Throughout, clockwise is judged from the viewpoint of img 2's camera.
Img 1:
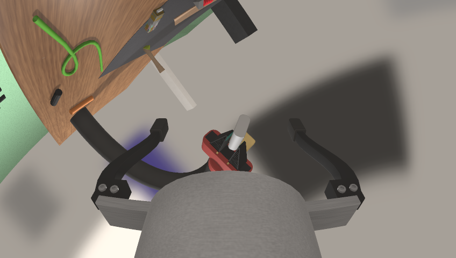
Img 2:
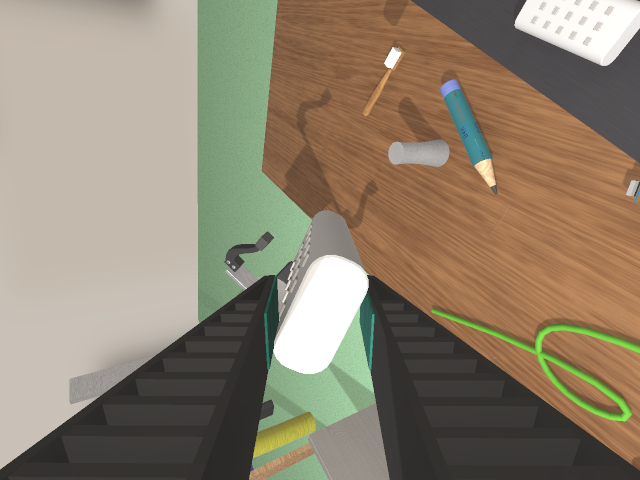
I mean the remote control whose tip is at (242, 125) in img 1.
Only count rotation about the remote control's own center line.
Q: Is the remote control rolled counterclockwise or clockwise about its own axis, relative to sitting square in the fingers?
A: clockwise
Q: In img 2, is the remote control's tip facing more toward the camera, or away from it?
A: away
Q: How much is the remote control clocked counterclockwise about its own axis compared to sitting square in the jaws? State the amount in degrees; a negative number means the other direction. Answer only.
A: -24
